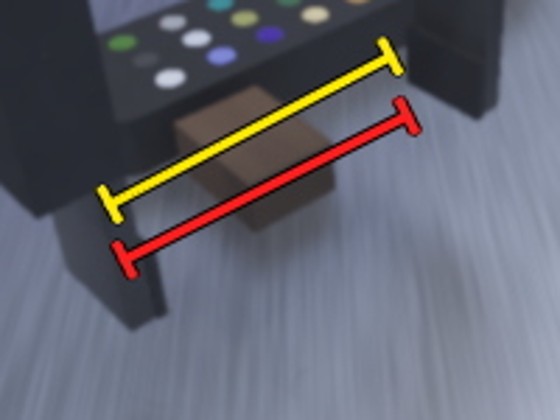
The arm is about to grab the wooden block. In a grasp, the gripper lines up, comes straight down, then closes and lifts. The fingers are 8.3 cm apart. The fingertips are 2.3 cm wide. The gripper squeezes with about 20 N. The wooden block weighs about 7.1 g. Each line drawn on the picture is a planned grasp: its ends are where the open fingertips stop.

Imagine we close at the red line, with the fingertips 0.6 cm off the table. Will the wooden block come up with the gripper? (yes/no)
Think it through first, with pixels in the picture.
Open fingertips: [124, 259] and [407, 115]
Way in: clear.
The fingers overlap it by 0.9 cm from their tips.
Width at the pads: 2.4 cm
Once gripped, the pads press on it head-on.
Weight: about 7.1 g
Center of mass: [255, 156], 0.9 cm horizontally from the middle of where it's gripped
The pads can hold that.
Answer: yes
